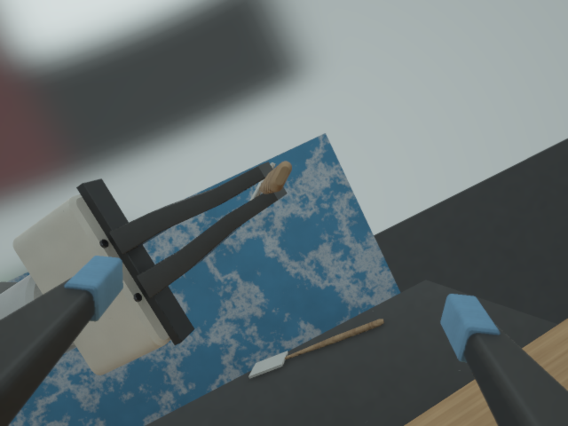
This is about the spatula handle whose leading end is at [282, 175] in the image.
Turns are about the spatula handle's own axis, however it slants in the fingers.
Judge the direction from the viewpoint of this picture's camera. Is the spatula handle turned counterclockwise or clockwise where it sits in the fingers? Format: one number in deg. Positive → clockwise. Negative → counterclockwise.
-32
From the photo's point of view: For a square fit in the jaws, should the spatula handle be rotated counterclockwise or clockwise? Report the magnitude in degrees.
32° clockwise
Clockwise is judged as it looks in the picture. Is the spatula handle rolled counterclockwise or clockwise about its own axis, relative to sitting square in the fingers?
counterclockwise
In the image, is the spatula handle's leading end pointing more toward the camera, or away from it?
toward
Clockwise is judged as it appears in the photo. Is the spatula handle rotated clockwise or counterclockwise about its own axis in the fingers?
counterclockwise
